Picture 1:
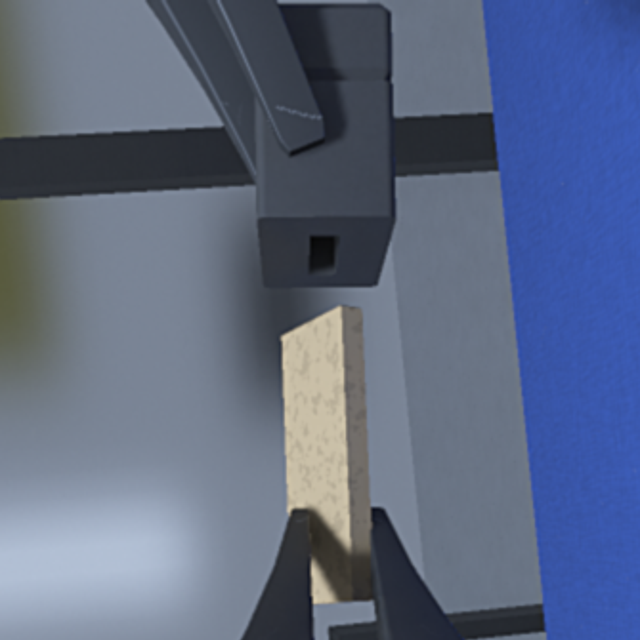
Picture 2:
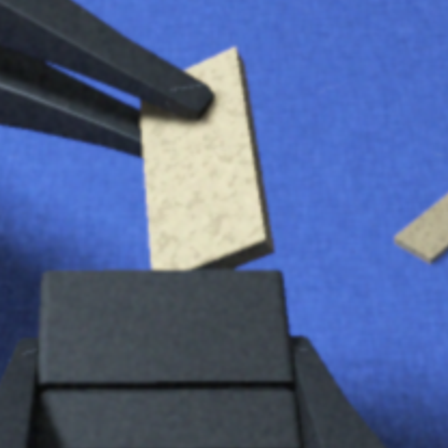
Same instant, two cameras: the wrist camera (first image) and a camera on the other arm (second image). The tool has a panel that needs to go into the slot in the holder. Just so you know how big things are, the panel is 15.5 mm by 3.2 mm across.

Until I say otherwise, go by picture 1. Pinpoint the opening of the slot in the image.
(323, 256)
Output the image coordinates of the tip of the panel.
(320, 322)
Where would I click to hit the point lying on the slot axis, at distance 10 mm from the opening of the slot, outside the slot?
(324, 333)
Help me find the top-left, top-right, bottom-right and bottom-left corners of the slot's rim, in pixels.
(309, 234), (340, 234), (335, 274), (308, 274)
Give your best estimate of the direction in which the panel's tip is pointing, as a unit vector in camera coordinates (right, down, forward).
[-0.04, -0.99, 0.10]
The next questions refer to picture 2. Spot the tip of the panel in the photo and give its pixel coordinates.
(213, 268)
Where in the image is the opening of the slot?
(161, 313)
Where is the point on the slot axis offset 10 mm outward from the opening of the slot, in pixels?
(159, 251)
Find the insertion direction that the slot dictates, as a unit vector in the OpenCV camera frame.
[0.01, 0.80, -0.60]
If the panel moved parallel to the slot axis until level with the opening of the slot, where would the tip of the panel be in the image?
(216, 311)
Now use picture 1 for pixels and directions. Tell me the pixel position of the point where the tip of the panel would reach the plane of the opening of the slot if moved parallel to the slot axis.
(319, 271)
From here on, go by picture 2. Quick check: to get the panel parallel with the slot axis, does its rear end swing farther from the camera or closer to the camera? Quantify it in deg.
Closer, 1 degree
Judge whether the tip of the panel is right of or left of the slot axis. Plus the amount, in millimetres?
Right, 7 mm
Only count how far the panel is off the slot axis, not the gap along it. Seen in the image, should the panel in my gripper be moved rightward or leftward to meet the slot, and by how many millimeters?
Leftward, 7 mm
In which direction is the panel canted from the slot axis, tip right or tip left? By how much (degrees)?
Right, 2 degrees
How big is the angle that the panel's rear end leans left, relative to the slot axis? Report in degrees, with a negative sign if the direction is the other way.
2
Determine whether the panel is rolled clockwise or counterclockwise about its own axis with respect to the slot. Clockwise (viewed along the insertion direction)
Clockwise
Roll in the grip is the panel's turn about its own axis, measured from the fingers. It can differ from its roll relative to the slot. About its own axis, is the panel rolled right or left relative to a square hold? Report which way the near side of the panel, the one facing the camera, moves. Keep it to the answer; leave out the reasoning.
Left
